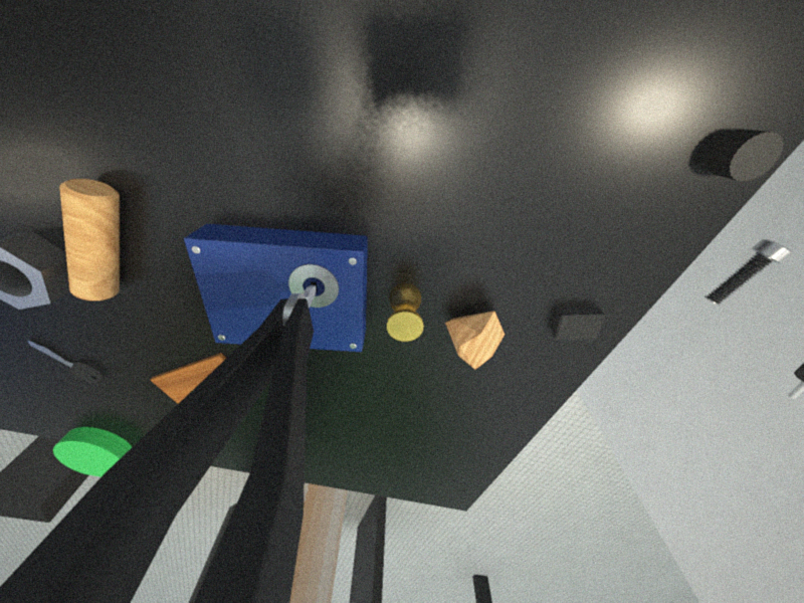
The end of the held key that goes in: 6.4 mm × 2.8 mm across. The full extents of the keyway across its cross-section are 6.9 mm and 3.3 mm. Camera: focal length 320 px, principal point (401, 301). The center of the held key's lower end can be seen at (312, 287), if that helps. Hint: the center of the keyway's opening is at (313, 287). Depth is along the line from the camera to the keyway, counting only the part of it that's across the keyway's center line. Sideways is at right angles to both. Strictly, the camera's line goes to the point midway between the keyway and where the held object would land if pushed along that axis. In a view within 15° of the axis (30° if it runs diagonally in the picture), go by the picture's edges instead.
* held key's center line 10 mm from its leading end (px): (308, 296)
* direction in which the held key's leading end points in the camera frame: [0.01, -0.54, 0.84]
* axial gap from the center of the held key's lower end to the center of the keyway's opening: 3 mm
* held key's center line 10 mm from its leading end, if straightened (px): (308, 296)
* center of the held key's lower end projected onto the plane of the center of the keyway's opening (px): (314, 284)
